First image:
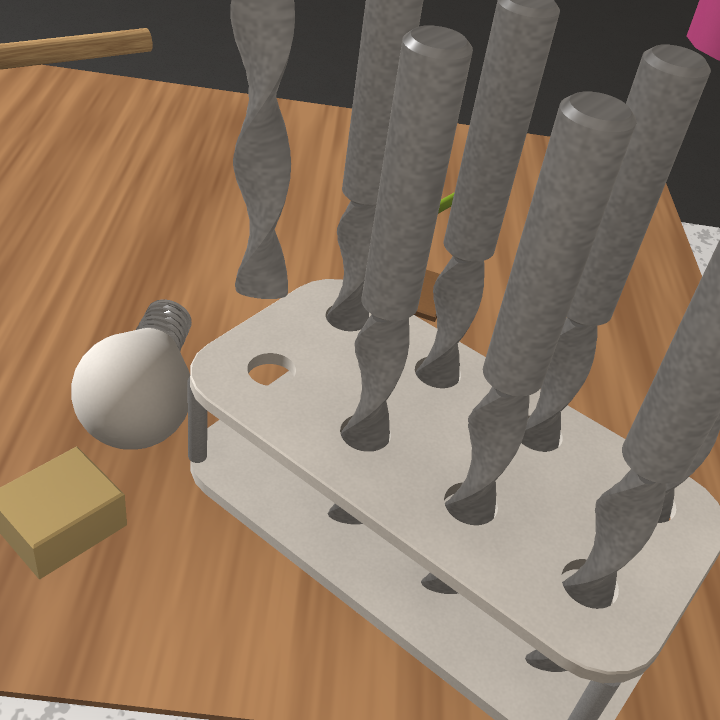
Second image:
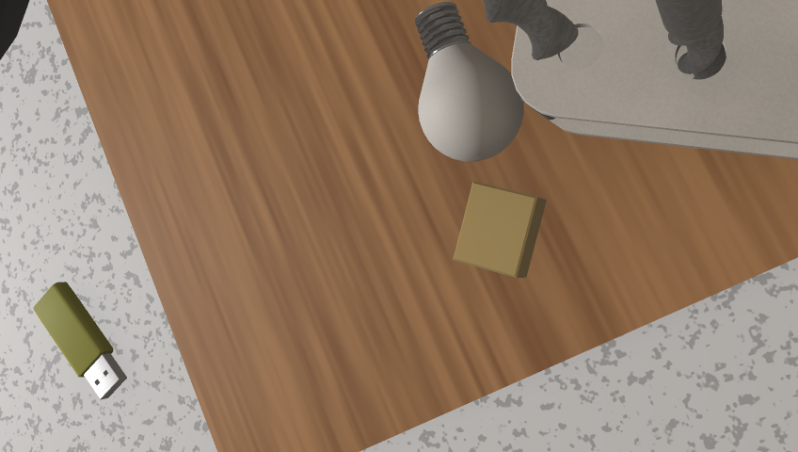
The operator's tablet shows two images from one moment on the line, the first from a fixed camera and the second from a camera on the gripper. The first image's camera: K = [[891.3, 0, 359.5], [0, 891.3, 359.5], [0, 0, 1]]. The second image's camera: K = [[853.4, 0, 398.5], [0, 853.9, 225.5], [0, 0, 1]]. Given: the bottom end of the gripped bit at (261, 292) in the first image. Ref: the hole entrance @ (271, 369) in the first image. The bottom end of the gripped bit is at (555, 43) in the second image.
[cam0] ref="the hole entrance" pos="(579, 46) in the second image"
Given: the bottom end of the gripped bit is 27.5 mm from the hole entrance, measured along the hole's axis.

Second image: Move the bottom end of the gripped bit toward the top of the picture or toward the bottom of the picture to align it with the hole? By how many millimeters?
Up, 6 mm

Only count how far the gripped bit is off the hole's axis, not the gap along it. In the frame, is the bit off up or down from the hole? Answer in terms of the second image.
down

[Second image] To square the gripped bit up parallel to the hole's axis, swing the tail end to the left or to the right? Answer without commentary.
Right

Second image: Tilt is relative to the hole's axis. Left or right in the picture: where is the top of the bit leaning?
Left

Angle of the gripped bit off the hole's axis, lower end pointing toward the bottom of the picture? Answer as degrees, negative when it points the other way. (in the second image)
2

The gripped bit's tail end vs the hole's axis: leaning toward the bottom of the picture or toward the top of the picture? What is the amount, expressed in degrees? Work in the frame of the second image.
Up, 2°
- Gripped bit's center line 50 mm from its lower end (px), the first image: (262, 72)
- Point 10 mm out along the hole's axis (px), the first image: (274, 339)
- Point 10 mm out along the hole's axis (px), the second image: (572, 36)
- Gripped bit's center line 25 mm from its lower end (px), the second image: (520, 10)
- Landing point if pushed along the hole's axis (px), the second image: (576, 68)
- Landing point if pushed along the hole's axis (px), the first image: (256, 380)
